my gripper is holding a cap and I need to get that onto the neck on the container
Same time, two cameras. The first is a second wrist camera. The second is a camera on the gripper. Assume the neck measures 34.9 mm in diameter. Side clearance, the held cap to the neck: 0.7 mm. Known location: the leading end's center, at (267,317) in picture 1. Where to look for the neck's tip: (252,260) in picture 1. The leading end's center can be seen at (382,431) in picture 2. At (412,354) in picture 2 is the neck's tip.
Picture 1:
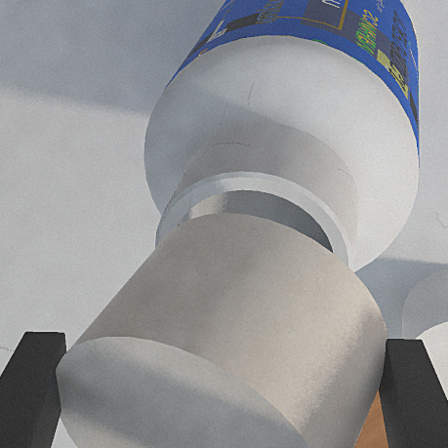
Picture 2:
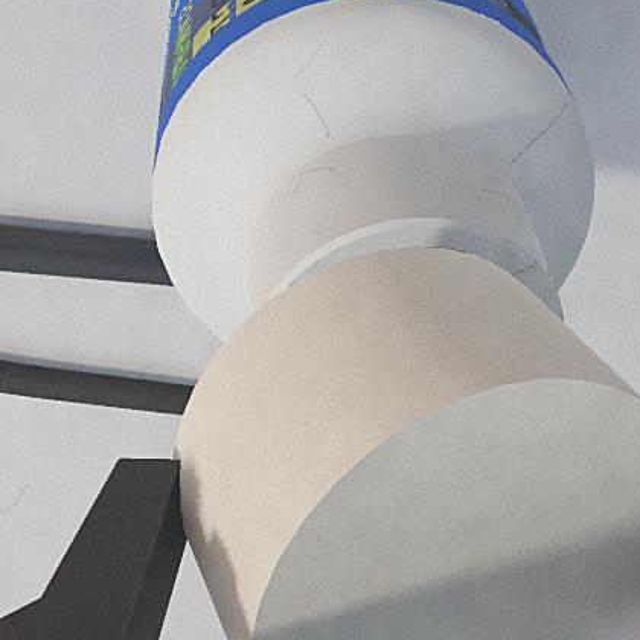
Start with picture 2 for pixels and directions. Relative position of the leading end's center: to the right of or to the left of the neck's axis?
left
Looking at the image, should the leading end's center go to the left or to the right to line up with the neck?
right
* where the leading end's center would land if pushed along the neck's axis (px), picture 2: (369,352)
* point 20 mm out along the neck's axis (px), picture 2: (437,479)
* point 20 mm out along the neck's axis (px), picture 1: (229,338)
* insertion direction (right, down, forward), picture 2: [-0.25, -0.50, 0.83]
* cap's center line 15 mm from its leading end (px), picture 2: (440,517)
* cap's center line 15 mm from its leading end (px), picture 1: (223,387)
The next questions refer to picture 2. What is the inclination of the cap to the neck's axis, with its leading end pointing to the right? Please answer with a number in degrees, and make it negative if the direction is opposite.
-15.7
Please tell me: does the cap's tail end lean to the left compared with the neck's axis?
no
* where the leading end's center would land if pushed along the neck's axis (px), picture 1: (279,268)
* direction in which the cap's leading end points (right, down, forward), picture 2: [-0.50, -0.36, 0.79]
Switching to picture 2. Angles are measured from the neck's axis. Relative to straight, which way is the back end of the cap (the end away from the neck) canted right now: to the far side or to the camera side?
Camera side
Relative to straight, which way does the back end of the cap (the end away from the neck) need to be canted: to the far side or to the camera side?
Far side
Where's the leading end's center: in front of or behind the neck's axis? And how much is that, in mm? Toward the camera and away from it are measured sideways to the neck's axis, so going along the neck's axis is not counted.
1.5 mm in front
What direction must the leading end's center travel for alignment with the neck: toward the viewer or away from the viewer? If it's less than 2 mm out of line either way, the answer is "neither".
neither
